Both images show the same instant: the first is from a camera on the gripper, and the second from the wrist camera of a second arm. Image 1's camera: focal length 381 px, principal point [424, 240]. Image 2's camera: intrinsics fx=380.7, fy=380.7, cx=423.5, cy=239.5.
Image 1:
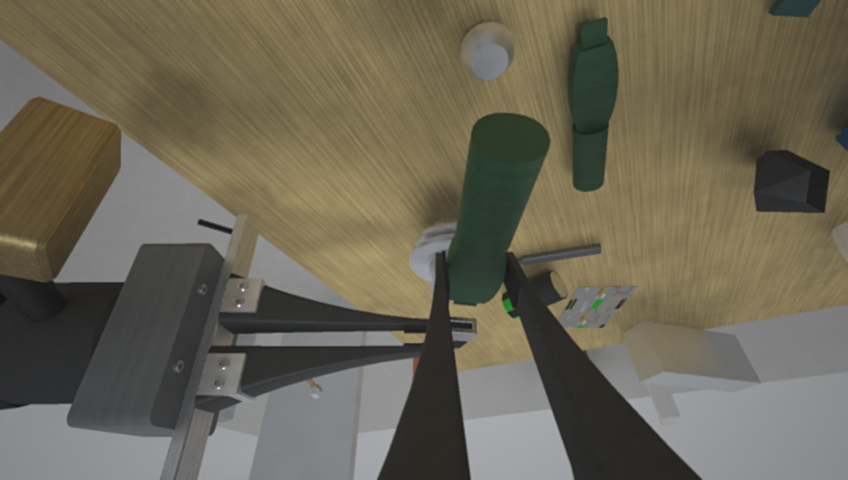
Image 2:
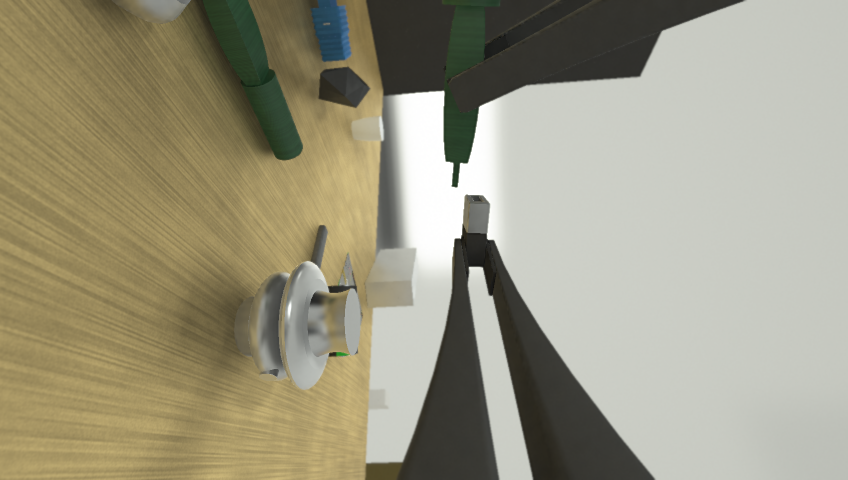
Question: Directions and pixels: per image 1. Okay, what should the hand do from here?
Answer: Swing the grasped part's rear end 14.7° right, pivoting on its leading end. Turn it 7.0° counterclockwise, as seen from its rear end. Move the grasped part 8.2 mm down in the image. Then slide it straight in.

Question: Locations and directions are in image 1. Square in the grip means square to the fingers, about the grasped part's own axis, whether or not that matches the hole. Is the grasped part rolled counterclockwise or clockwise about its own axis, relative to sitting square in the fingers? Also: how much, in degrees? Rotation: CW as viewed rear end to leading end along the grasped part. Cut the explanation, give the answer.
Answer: 7.2° clockwise
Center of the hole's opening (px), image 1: [461, 324]
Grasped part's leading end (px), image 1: [464, 302]
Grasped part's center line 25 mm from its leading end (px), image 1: [471, 277]
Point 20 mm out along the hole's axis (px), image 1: [479, 308]
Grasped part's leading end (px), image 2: [455, 182]
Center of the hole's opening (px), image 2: [476, 198]
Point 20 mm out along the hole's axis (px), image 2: [481, 141]
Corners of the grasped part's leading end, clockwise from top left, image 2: [452, 176], [459, 177], [458, 188], [451, 187]
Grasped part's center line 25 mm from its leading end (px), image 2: [461, 110]
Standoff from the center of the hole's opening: 5.5 mm
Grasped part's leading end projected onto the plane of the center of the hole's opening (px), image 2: [454, 197]
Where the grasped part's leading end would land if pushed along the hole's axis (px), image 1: [460, 307]

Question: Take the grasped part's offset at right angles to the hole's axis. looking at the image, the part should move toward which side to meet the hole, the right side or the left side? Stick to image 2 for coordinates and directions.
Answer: the right side

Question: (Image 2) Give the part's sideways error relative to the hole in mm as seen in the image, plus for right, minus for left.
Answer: -8.2 mm
